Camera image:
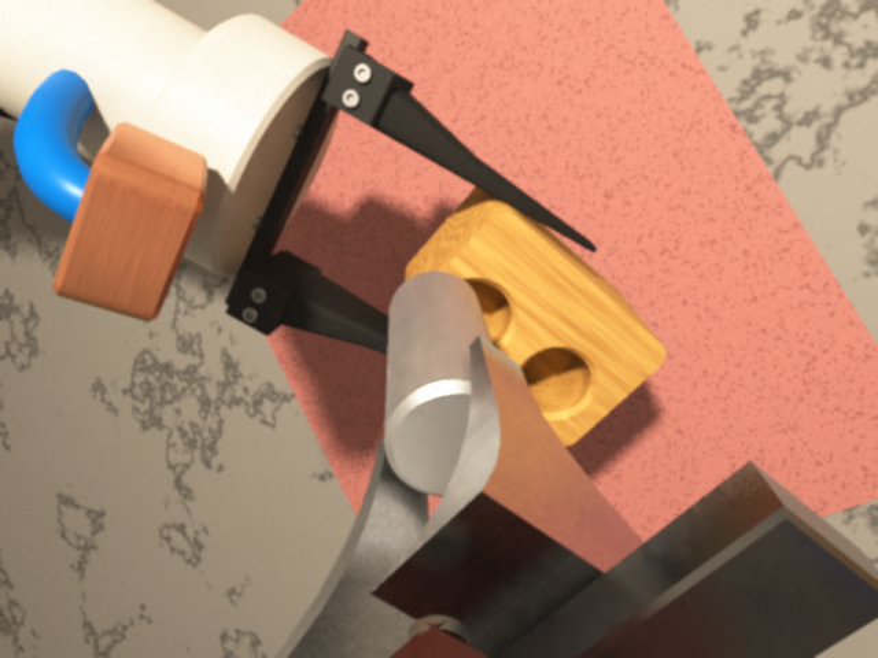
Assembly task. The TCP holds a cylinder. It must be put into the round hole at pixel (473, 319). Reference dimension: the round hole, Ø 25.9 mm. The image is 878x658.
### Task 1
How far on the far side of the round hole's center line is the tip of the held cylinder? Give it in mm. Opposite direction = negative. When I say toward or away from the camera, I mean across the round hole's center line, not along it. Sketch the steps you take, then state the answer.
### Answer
Tip at (434, 312), round hole at (473, 319)
Gap along the axis ≈ 30.1 mm
Pushed straight in, it lands at (432, 275)
Its miss has a component of 49.0 px nearer to the camera
Scale that way ≈ 2.84 px/mm
Offset = 49.0 / 2.84 = 17.3 mm
=> -17.3

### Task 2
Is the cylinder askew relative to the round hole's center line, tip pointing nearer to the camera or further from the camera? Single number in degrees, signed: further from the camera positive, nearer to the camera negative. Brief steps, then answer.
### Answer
Tip at (434, 312)
50 mm back along its center line: (447, 403)
If it were straight, that would be at (439, 408)
The difference has a component of 4.1 px nearer to the camera
At about 4.22 px/mm, that's 4.1 / 4.22 = 1.0 mm
Its rear end leans asin(1.0 / 50) = 1° that way, so its tip points further from the camera
=> 1

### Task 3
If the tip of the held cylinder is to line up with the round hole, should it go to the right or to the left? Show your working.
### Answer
Tip at (434, 312), round hole at (473, 319)
Gap along the axis ≈ 30.1 mm
Pushed straight in, it lands at (432, 275)
Its miss has a component of 34.9 px to the left
Scale that way ≈ 3.06 px/mm
Offset = 34.9 / 3.06 = 11.4 mm
=> right

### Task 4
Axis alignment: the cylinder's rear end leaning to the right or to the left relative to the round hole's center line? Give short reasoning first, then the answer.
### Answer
Tip at (434, 312)
50 mm back along its center line: (447, 403)
If it were straight, that would be at (439, 408)
The difference has a component of 9.2 px to the right
At about 4.92 px/mm, that's 9.2 / 4.92 = 1.9 mm
Its rear end leans asin(1.9 / 50) = 2° that way, so its tip points to the left
=> right

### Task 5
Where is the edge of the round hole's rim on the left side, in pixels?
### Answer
(435, 324)

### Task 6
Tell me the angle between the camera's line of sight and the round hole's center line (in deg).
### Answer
24

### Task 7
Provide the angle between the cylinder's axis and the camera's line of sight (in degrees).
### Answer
22

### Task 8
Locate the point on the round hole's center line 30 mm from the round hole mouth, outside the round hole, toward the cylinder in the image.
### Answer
(481, 361)
